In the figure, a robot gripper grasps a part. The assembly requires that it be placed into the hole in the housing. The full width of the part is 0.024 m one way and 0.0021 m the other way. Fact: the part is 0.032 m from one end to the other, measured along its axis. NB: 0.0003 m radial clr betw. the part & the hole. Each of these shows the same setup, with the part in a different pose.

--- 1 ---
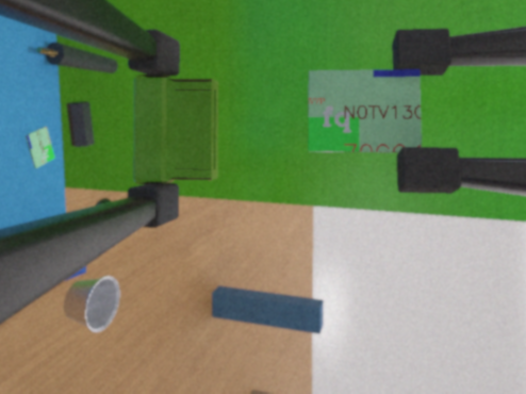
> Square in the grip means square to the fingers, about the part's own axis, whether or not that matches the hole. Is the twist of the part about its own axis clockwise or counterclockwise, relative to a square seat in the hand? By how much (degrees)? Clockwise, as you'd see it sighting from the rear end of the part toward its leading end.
Counterclockwise, 8 degrees
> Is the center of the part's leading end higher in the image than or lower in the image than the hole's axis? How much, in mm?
Higher, 5.6 mm
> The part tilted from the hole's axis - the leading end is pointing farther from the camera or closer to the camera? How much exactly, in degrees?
0 degrees
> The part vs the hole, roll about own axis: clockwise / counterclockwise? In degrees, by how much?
Clockwise, 8 degrees
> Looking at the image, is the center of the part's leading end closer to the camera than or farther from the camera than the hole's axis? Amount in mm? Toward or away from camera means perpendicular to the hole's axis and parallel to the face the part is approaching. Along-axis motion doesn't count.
Closer, 2.0 mm
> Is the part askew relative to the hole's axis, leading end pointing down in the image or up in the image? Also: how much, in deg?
0 degrees
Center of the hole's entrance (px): (214, 129)
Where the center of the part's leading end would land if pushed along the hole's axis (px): (213, 111)

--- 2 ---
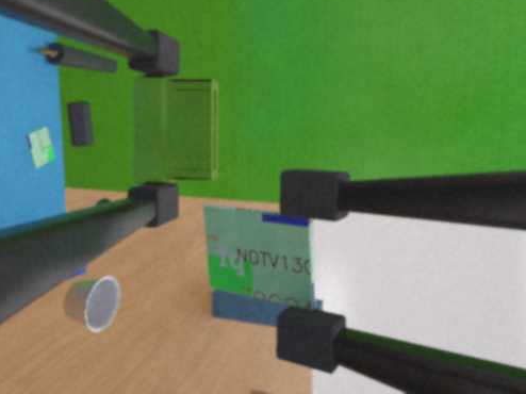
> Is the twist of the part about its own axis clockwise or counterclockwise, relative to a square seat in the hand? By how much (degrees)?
Counterclockwise, 10 degrees
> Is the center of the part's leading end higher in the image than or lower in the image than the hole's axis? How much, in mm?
Lower, 34.1 mm
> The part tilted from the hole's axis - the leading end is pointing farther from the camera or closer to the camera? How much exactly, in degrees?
Farther, 22 degrees
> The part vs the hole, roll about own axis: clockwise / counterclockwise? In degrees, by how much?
Counterclockwise, 10 degrees
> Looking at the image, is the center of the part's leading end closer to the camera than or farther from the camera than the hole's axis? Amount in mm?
Closer, 7.4 mm
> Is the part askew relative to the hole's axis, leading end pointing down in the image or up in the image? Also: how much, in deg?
Up, 3 degrees
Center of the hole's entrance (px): (214, 129)
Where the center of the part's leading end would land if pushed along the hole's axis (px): (204, 245)
